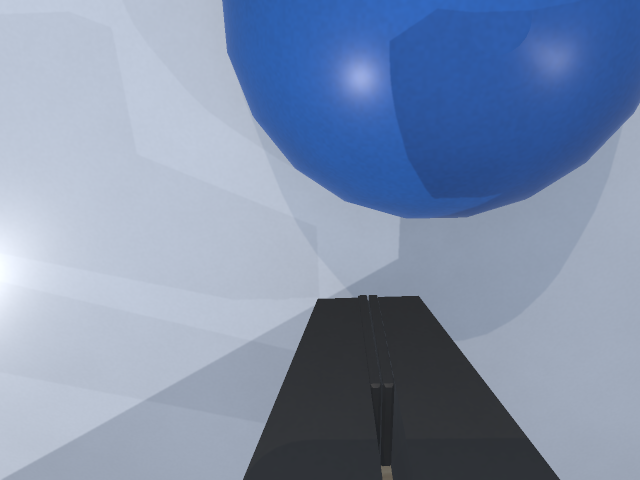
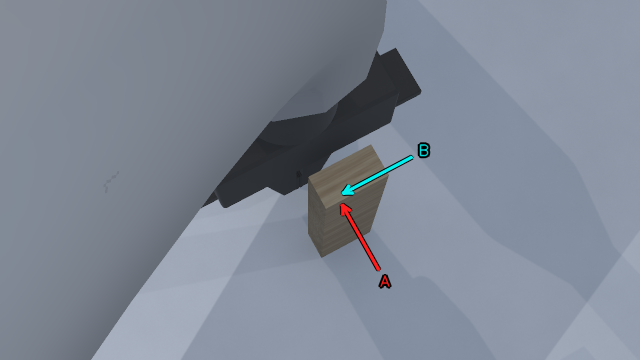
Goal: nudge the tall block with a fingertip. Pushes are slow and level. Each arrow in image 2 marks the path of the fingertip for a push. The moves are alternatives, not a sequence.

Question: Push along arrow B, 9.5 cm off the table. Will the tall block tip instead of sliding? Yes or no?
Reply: Yes

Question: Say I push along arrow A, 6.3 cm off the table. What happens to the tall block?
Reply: It starts to tip over.
